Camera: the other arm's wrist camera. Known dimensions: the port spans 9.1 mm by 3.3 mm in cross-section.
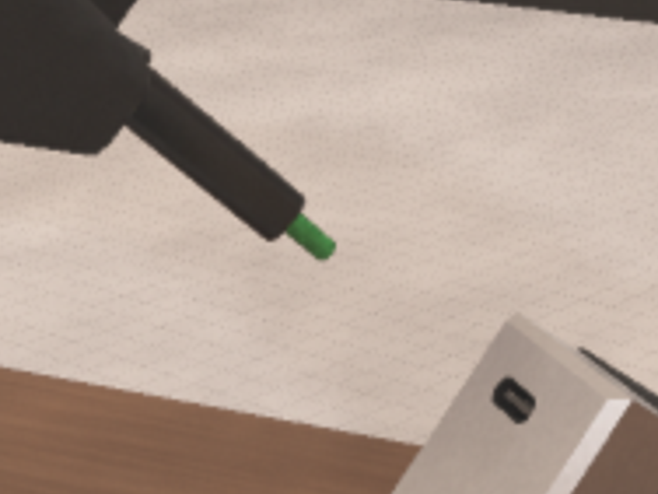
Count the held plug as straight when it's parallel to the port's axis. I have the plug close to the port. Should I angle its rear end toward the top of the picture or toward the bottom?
Bottom
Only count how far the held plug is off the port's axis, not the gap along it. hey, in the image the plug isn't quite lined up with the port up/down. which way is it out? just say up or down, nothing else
up
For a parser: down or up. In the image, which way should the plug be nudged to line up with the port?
down
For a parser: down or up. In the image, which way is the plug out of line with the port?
up
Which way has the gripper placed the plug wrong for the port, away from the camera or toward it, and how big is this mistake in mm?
Away from the camera, 12 mm.
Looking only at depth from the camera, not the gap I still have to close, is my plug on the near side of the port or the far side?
It's on the far side.
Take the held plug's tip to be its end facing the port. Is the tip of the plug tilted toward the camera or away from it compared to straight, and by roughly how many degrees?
Away from the camera, 3°
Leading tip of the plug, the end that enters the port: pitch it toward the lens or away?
Toward the lens
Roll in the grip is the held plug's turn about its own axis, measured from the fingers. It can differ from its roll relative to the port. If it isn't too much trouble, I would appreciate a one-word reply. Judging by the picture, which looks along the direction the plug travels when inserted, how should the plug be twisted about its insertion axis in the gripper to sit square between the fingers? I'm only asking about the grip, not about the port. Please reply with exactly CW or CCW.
CW
